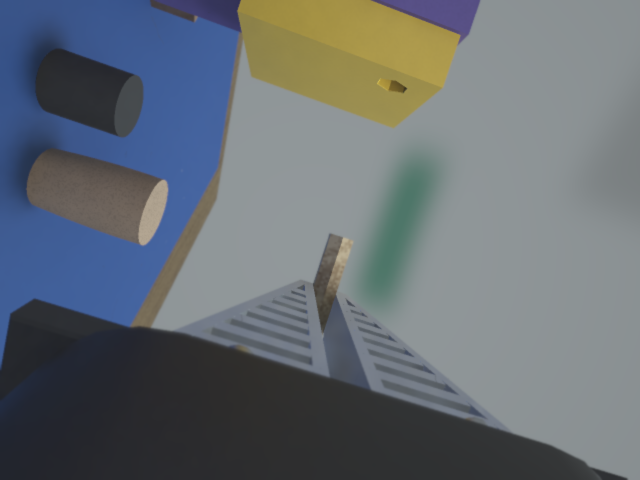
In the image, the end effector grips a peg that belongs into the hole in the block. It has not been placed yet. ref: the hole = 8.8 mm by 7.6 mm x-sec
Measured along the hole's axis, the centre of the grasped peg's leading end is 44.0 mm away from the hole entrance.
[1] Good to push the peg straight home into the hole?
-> Yes. It's lined up and straight, so guide it straight in.
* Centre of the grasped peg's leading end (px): (341, 236)
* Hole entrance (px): (392, 86)
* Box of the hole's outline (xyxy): [377, 79, 406, 92]
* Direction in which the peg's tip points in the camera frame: [0.31, -0.95, -0.02]
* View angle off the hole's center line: 70 deg
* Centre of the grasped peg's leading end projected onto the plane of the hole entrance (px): (391, 86)
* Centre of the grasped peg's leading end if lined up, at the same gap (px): (341, 236)
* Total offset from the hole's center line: 0 mm
